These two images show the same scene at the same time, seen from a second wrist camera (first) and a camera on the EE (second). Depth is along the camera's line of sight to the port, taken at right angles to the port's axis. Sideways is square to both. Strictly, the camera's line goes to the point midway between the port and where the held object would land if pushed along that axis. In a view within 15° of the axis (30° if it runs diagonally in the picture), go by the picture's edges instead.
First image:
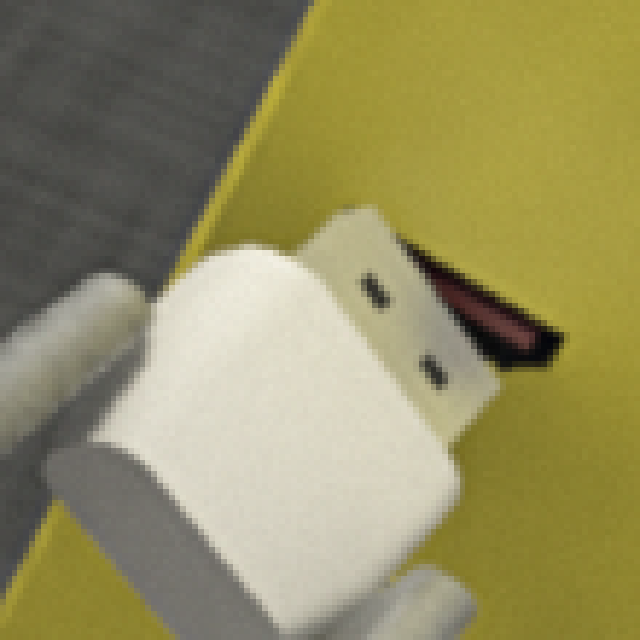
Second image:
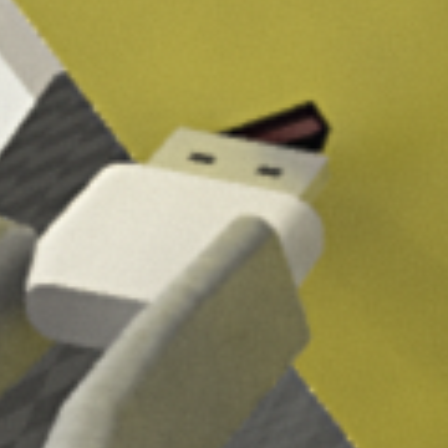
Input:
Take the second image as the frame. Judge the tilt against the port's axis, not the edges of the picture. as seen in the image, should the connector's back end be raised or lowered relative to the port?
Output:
it should be raised.
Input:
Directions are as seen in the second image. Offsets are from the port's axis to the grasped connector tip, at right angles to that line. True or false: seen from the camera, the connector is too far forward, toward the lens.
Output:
False
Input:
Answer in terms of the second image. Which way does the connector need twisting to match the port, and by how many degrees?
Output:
Counterclockwise, 35°
